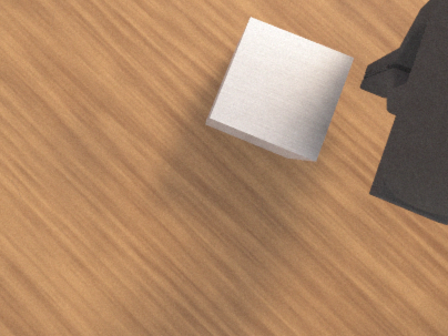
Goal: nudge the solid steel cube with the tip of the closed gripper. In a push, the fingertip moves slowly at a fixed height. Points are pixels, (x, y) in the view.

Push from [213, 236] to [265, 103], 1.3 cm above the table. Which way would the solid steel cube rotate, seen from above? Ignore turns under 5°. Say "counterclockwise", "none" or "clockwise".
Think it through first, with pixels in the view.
In the view, it goes mostly up.
The center of mass is at [270, 94]. Projected to the push's height, it's at [266, 97].
The push's line passes through the center of mass.
Pushing up, through the center of mass, slides it with almost no turn.
Answer: none
